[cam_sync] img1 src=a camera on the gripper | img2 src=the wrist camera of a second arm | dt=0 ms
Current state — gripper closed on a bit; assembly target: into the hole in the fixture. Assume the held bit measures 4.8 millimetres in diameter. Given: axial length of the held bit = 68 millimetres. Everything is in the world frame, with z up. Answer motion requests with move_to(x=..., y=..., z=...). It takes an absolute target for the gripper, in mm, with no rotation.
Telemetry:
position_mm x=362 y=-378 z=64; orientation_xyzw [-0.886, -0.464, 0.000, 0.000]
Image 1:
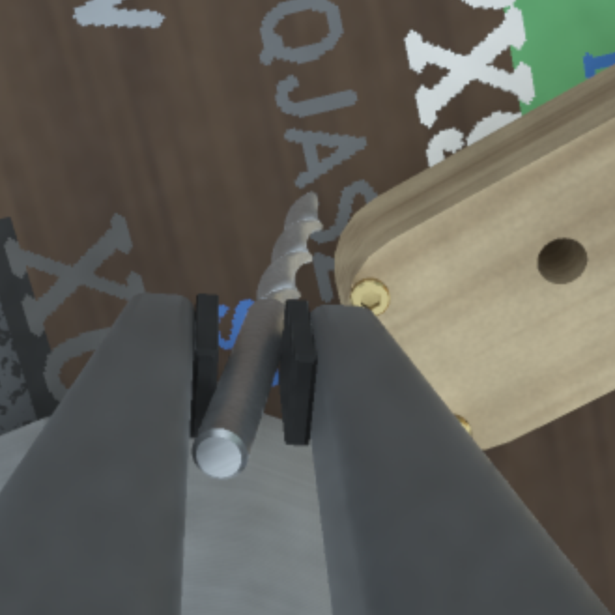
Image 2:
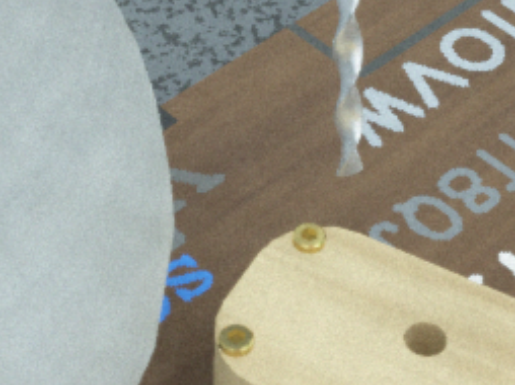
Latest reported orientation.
[-0.886, -0.464, 0.000, 0.000]

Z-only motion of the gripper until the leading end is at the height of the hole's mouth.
move_to(x=362, y=-378, z=62)

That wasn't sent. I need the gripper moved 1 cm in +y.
move_to(x=362, y=-368, z=64)
